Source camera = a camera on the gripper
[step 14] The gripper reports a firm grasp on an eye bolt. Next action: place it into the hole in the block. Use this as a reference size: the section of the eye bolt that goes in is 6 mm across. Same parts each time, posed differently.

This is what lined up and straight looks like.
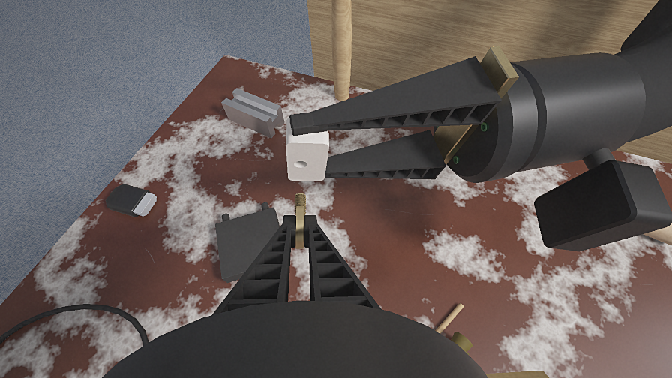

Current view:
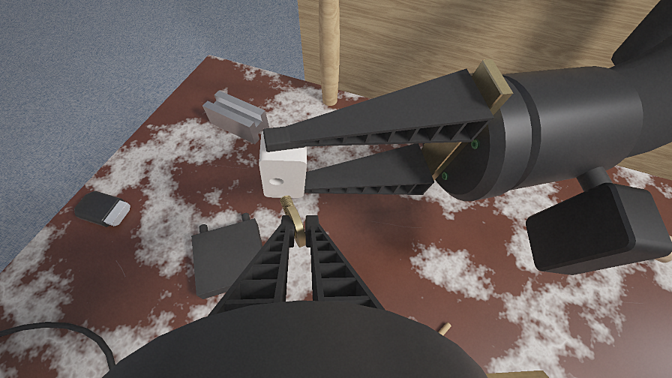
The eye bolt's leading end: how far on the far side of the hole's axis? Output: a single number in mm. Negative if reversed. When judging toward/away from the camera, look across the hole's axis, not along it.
+9

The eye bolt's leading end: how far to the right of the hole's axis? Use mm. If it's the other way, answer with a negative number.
+5

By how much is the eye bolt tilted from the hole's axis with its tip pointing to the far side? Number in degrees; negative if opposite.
+10

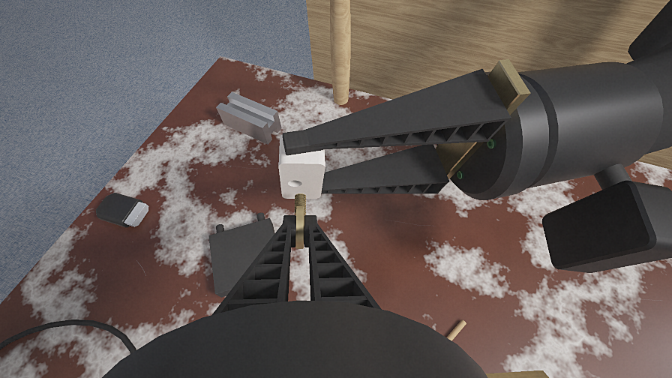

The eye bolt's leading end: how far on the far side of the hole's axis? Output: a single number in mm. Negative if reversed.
+4

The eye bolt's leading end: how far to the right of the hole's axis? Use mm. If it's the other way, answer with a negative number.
+3

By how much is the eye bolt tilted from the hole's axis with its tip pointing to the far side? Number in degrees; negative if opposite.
0

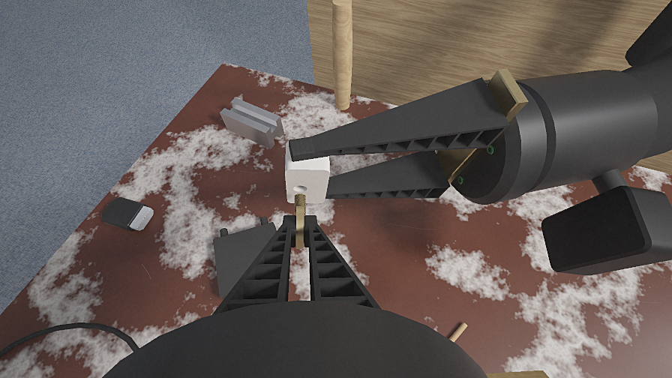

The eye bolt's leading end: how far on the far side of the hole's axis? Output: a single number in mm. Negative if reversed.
0

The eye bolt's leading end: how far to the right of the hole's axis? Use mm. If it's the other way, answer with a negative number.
0

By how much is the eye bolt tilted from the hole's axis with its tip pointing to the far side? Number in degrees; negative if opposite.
0

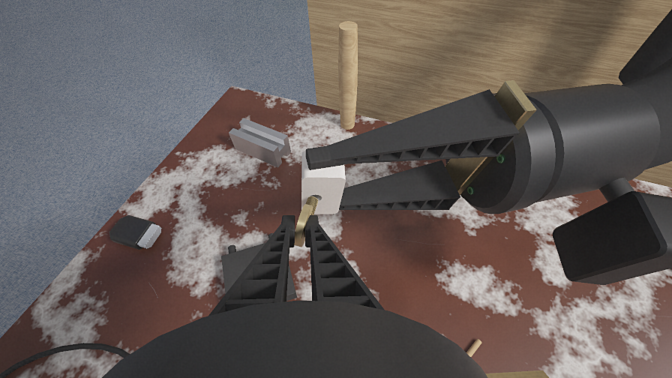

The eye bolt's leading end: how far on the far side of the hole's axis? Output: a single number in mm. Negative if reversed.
0

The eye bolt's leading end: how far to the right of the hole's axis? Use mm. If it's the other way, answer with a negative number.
-1

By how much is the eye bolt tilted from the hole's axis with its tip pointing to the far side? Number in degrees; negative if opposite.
+13

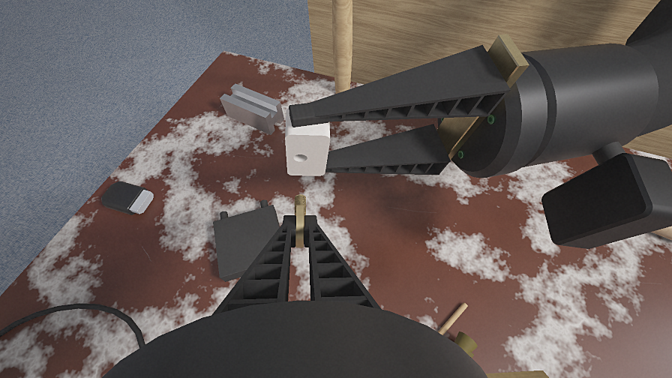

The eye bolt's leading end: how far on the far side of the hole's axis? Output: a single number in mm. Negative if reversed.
+9

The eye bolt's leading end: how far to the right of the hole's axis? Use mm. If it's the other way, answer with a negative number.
0

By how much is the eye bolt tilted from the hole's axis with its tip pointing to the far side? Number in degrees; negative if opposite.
+9

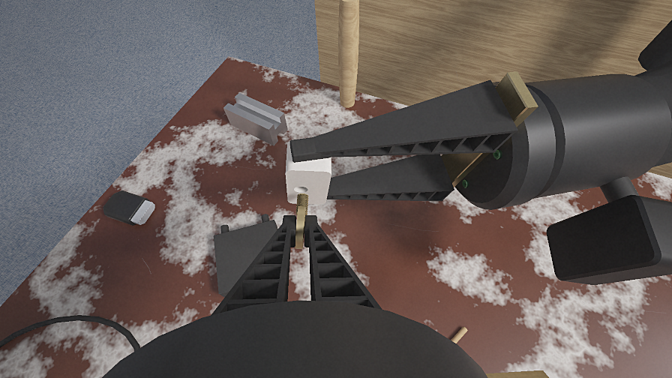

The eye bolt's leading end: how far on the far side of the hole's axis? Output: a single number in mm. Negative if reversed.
+2

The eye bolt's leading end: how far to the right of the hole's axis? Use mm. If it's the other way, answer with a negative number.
+1

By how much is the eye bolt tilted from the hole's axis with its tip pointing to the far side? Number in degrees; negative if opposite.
-1

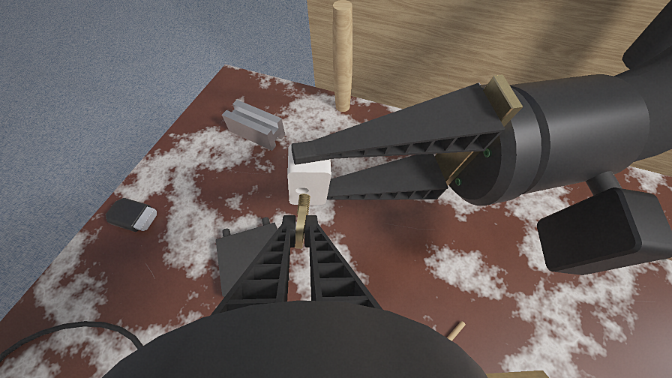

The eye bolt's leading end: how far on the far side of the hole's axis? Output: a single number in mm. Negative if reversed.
-5

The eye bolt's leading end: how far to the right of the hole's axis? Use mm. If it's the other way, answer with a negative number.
+1

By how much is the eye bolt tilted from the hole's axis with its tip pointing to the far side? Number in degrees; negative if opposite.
+1
